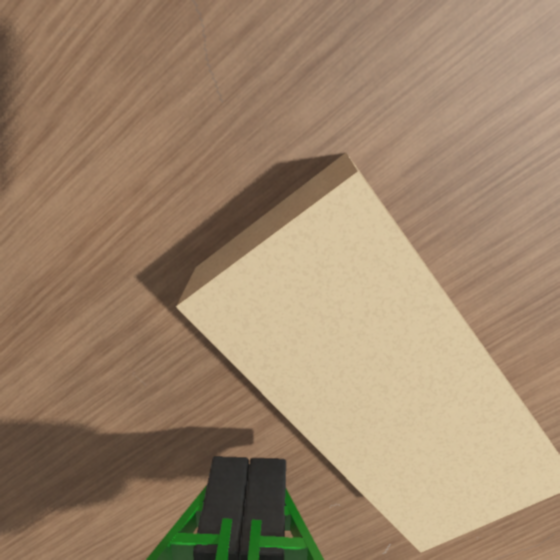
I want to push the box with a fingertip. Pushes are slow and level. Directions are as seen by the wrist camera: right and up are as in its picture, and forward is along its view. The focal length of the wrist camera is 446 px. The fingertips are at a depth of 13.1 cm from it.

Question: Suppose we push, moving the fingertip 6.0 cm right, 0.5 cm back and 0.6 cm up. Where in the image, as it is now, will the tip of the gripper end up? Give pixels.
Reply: (458, 450)

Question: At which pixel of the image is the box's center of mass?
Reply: (387, 375)

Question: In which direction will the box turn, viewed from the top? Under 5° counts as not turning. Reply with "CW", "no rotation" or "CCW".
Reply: CCW
